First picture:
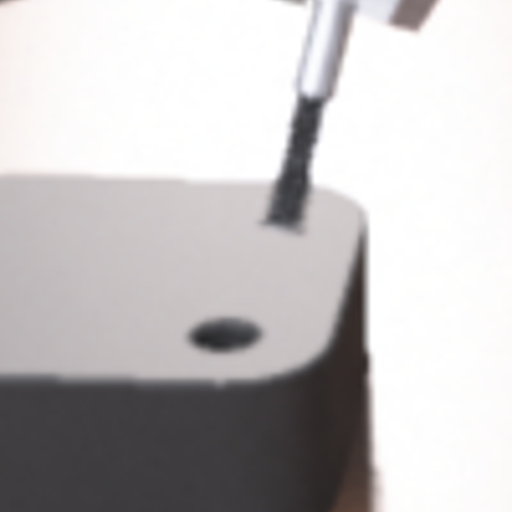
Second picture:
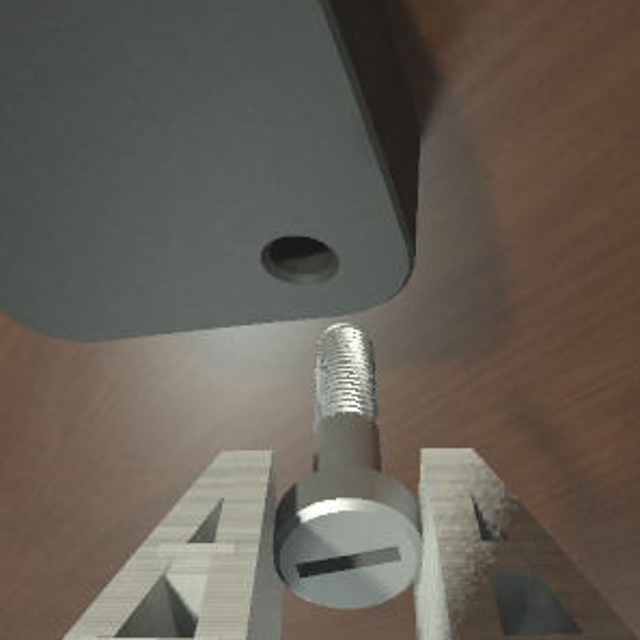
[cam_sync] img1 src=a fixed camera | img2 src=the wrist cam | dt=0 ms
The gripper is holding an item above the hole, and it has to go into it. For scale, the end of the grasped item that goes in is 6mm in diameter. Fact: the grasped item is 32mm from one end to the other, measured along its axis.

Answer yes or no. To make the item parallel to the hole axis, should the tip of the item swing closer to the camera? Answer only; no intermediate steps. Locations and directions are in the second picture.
yes
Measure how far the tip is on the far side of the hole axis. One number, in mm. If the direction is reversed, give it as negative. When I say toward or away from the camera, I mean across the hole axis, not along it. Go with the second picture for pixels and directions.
-4
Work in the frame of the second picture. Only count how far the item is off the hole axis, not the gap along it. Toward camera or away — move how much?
4 mm away from the camera.
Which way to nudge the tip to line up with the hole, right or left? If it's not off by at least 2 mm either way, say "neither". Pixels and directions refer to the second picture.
left
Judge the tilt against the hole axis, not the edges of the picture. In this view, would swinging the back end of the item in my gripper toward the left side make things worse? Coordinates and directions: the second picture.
No
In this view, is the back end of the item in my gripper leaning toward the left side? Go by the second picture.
No
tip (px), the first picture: (280, 230)
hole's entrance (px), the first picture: (224, 335)
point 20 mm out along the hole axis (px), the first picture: (220, 181)
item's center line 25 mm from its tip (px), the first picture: (330, 25)
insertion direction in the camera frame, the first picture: [0.01, 0.98, 0.21]
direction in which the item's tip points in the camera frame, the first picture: [-0.23, 0.95, -0.20]
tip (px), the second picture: (345, 346)
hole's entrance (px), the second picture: (299, 261)
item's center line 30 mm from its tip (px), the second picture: (348, 542)
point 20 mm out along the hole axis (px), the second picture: (278, 410)
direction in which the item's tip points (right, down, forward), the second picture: [0.04, -0.66, 0.75]
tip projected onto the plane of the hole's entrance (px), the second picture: (355, 248)
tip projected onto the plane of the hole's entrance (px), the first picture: (283, 332)
